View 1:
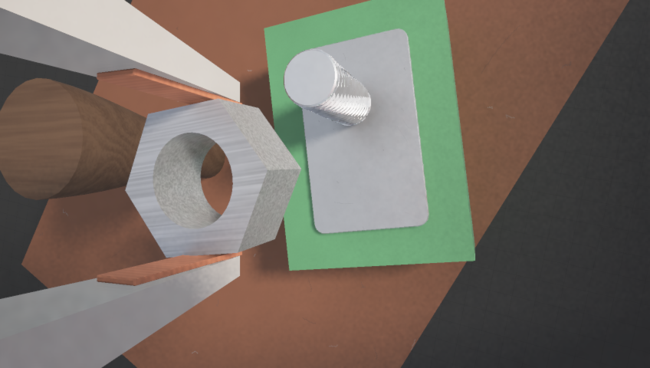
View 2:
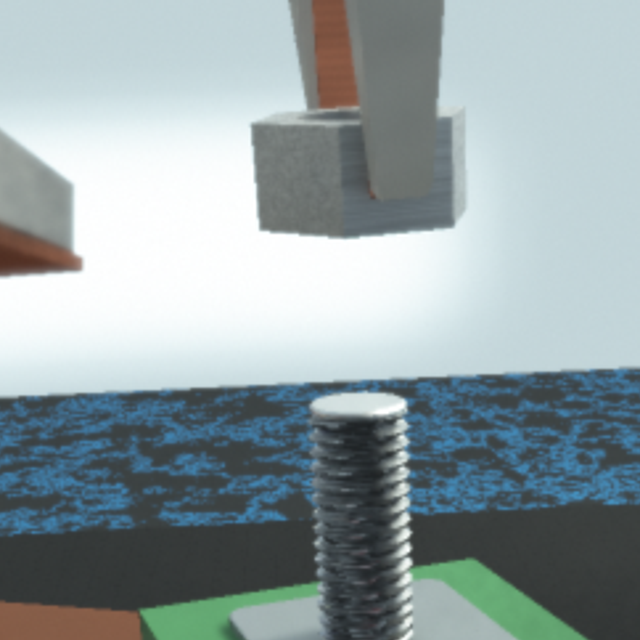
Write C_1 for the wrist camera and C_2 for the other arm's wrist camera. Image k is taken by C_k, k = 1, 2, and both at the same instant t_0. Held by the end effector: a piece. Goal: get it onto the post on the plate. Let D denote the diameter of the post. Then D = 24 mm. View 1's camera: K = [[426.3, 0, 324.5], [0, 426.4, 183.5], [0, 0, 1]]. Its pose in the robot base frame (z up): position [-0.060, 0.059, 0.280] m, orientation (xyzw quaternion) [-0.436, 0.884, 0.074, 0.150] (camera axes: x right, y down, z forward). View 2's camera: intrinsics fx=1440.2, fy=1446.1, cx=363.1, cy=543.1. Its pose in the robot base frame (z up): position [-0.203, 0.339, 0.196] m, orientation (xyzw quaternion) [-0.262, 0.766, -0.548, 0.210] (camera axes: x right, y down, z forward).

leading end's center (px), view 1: [234, 178]
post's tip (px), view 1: [309, 77]
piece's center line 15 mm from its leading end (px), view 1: [204, 180]
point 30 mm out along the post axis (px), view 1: [276, 56]
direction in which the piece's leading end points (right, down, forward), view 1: [0.35, -0.05, 0.94]
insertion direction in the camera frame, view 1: [0.33, 0.00, 0.94]
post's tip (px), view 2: [357, 402]
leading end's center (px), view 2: [364, 221]
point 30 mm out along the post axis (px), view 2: [352, 273]
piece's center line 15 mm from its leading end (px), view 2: [361, 143]
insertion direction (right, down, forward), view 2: [0.04, 0.95, 0.31]
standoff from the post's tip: 45.7 mm
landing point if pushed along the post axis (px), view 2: [372, 444]
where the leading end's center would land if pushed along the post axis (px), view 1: [294, 179]
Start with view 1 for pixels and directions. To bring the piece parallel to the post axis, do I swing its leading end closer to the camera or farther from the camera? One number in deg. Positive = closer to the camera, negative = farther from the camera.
0
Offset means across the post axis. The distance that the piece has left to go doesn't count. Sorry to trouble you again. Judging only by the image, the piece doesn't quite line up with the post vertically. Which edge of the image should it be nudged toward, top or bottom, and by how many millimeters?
Top, 40.3 mm
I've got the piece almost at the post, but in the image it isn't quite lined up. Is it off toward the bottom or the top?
bottom
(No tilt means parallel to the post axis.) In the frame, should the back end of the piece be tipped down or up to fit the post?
up
